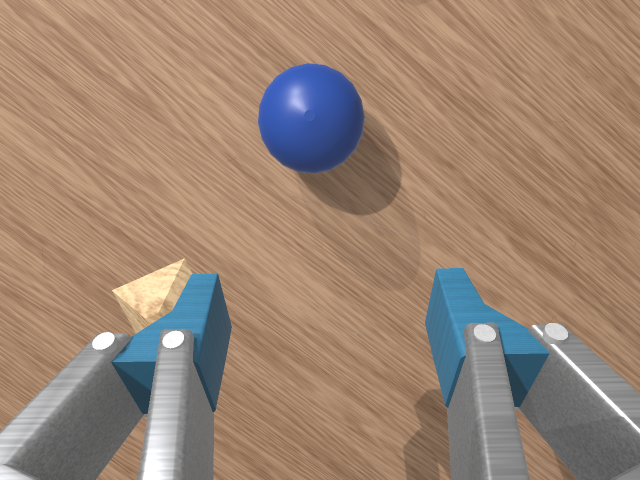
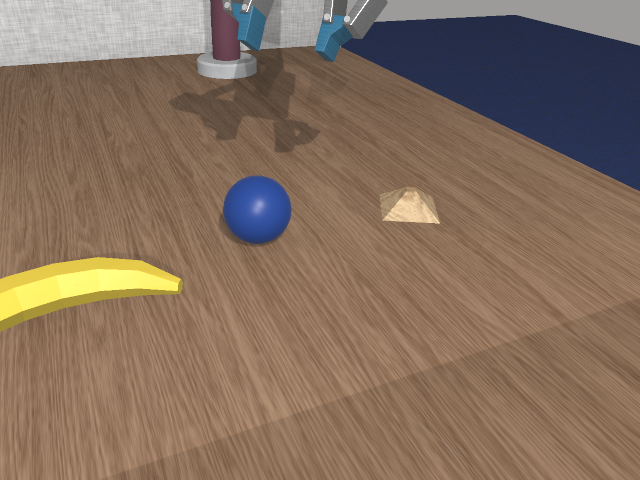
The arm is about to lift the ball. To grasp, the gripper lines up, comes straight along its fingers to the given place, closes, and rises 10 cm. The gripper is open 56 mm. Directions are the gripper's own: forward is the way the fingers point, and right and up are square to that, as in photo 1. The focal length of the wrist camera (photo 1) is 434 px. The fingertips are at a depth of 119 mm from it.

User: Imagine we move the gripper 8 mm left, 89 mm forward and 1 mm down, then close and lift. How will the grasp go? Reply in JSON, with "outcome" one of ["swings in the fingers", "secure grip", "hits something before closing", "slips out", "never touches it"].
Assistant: {"outcome": "never touches it"}
